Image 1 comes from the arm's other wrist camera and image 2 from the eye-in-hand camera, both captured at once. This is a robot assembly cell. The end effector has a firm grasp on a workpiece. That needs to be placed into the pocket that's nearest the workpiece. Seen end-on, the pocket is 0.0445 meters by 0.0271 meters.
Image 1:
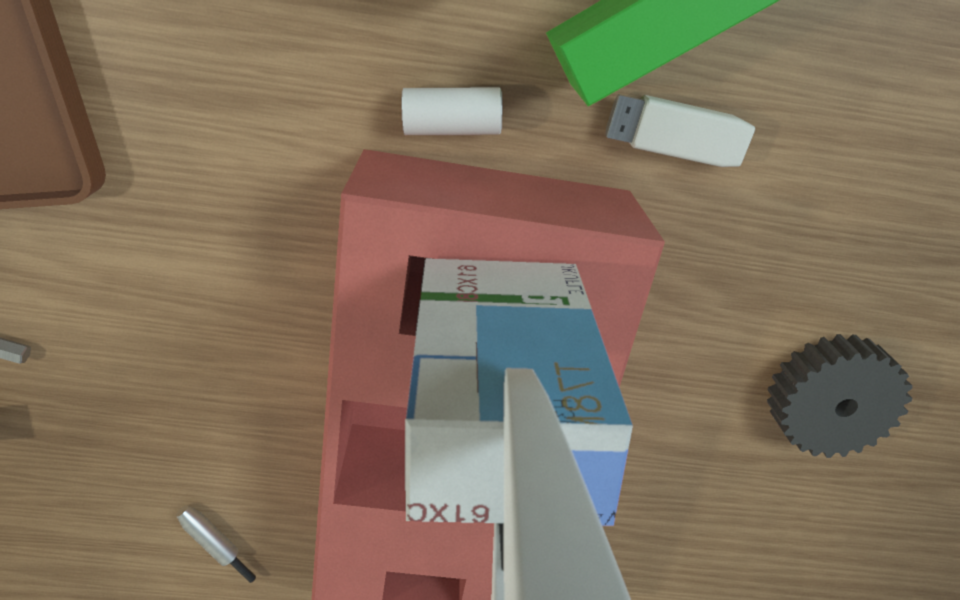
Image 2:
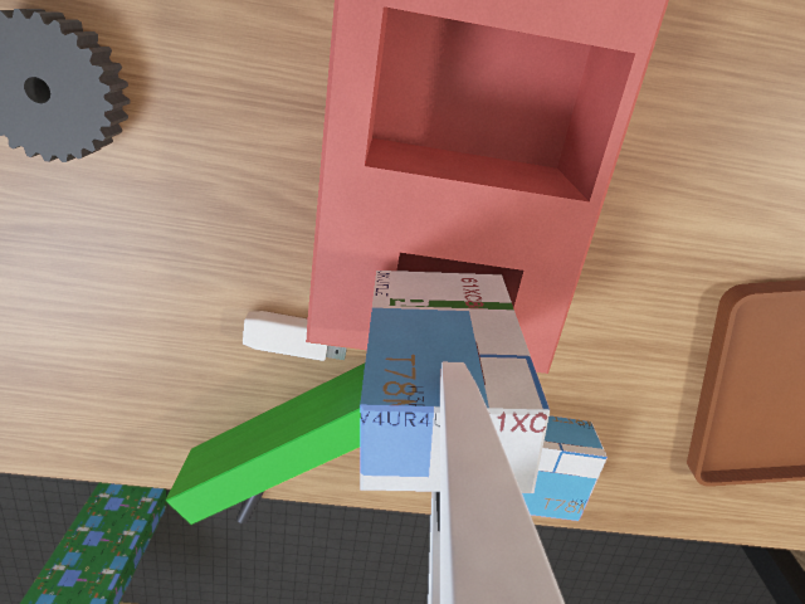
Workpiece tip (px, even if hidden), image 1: (498, 299)
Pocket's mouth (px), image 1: (476, 305)
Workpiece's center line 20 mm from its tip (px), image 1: (501, 333)
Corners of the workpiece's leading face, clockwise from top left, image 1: (429, 260), (571, 265), (562, 337), (428, 332)
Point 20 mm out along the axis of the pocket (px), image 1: (477, 339)
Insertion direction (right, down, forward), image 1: [-0.02, -0.46, 0.89]
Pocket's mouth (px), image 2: (455, 295)
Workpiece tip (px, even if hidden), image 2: (436, 304)
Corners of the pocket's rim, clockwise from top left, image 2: (399, 252), (523, 270), (506, 335), (388, 319)
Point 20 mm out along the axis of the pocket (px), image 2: (459, 322)
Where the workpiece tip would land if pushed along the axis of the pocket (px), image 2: (436, 302)
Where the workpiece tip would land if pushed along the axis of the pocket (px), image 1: (497, 297)
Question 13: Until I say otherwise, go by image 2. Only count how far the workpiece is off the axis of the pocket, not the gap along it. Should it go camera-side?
Yes.
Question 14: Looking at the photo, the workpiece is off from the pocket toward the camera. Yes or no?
No
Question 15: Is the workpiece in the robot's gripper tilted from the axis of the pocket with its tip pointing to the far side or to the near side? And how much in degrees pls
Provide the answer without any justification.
0°
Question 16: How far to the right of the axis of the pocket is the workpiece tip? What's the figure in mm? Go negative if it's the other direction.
-7.0
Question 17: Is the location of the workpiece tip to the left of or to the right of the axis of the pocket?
Left
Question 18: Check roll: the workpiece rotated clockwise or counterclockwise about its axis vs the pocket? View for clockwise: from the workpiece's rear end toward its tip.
Counterclockwise
